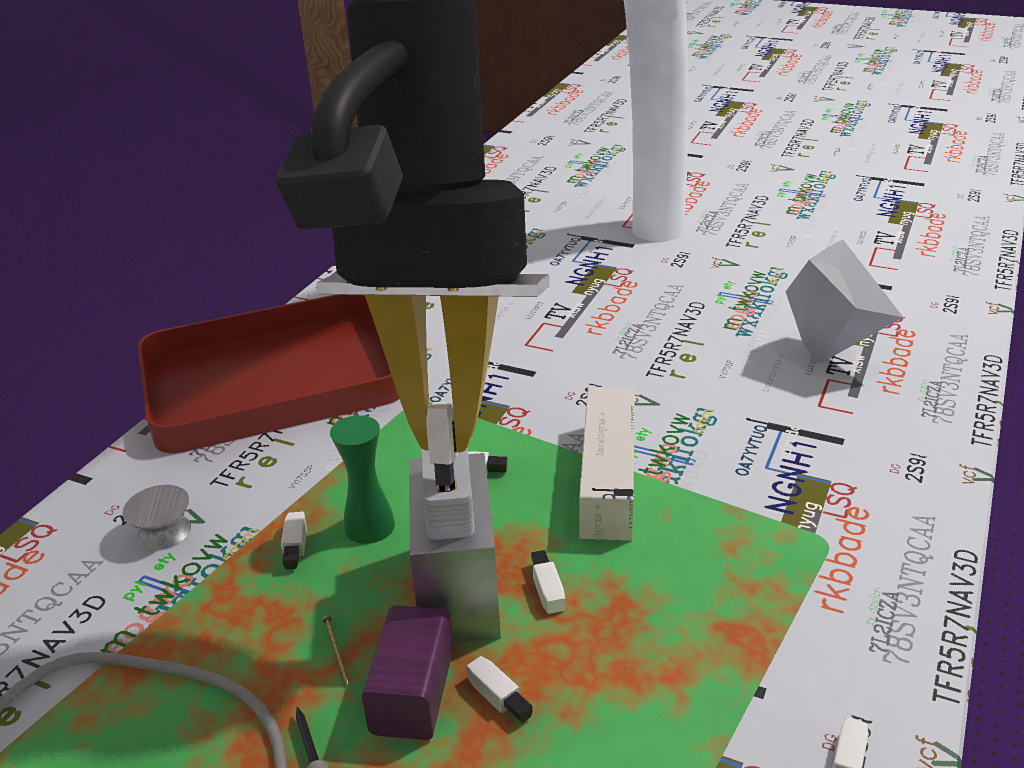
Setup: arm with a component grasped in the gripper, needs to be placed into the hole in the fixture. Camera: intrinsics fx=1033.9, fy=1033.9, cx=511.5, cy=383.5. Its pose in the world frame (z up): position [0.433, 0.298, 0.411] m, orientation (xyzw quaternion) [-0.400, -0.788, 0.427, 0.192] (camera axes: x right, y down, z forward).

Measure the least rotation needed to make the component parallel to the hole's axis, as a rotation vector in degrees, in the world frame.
[-11, 13, 0]

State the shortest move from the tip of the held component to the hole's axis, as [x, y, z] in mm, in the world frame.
[-0.2, 0.6, 0.0]

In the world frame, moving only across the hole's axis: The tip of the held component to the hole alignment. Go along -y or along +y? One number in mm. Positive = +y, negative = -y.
+1

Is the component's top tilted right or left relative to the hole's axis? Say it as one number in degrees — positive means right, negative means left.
+1

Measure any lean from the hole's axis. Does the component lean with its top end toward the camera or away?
away

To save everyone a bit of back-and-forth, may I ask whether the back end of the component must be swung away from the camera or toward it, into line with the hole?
Toward

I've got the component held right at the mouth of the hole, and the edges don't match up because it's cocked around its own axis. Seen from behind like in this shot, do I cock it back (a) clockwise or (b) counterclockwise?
b

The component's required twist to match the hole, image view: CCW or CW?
CCW
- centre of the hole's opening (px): (447, 485)
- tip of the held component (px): (445, 482)
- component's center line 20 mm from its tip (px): (442, 444)
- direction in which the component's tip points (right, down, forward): [0.05, 0.95, 0.30]
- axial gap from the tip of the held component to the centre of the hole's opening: 1 mm
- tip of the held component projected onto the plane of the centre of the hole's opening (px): (445, 485)
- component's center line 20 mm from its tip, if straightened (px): (442, 450)
